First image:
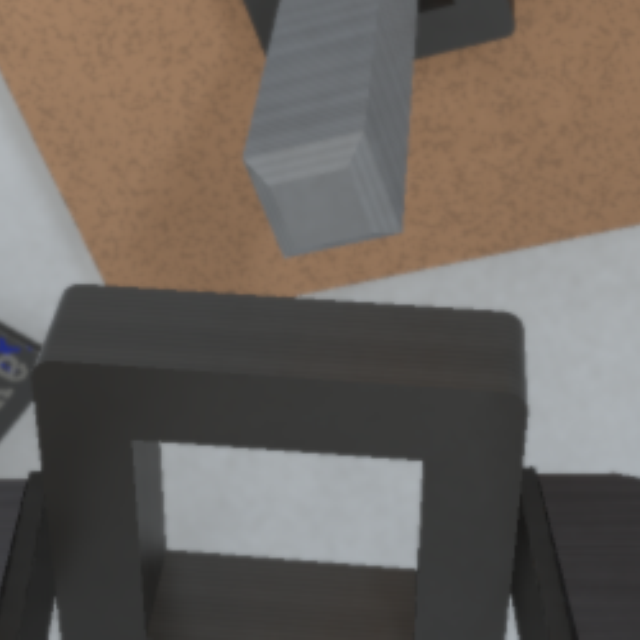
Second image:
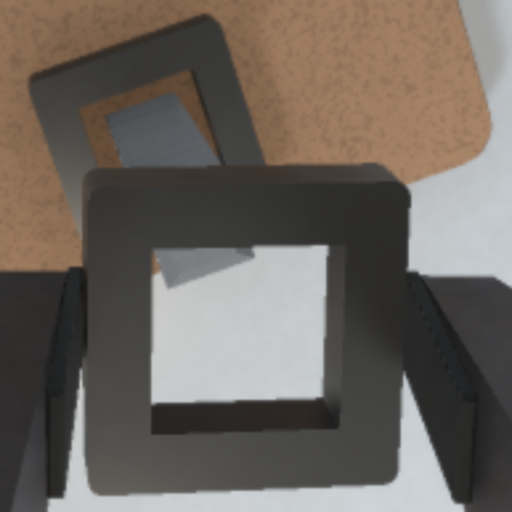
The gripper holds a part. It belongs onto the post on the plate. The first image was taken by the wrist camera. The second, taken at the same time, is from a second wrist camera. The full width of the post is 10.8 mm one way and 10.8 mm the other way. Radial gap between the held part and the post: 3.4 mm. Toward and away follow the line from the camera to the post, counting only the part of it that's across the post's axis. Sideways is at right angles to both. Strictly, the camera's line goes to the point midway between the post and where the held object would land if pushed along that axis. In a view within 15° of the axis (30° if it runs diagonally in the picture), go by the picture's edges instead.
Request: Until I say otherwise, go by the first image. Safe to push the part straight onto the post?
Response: No. Turn the part 19° counterclockwise, as seen from its back end. Then guide it straight on.

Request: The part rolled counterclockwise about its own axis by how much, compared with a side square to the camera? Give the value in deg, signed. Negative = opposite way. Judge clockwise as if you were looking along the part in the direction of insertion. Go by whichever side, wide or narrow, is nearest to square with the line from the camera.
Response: 6
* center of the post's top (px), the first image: (320, 210)
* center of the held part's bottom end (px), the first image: (290, 466)
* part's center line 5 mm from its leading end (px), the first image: (282, 524)
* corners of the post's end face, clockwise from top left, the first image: (269, 186), (347, 168), (372, 233), (295, 249)
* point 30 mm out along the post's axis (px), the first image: (281, 477)
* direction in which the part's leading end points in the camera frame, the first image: [0.09, -0.47, 0.88]
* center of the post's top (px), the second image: (199, 236)
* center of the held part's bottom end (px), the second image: (234, 313)
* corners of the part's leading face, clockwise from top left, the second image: (82, 167), (390, 162), (378, 451), (82, 462)
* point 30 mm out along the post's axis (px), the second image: (242, 322)
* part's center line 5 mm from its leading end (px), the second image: (243, 331)
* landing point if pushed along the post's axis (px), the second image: (195, 233)
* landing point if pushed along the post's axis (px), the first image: (326, 213)
